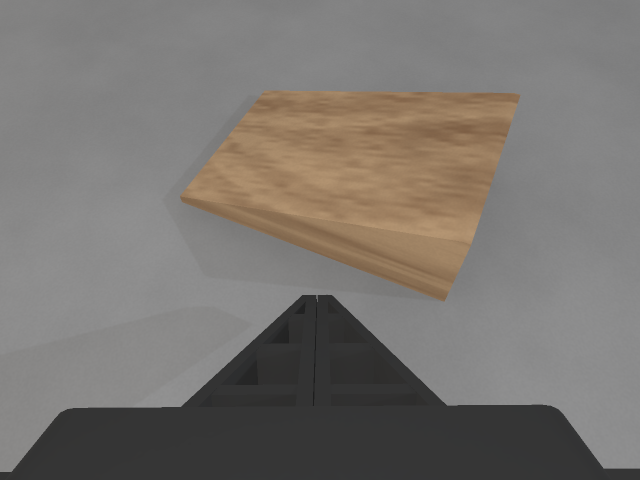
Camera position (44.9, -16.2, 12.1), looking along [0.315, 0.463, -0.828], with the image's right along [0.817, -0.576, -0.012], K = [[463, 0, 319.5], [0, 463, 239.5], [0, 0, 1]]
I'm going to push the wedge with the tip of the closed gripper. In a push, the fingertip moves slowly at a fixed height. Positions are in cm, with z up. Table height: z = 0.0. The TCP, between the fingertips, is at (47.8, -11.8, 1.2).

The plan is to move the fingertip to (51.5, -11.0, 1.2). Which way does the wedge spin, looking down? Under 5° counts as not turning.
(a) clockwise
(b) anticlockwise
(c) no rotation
b

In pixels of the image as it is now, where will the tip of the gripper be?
(404, 219)

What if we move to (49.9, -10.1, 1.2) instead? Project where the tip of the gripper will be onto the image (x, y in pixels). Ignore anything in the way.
(342, 225)

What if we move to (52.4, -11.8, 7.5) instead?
(521, 16)

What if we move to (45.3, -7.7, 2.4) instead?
(148, 223)

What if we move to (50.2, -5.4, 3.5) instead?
(259, 72)
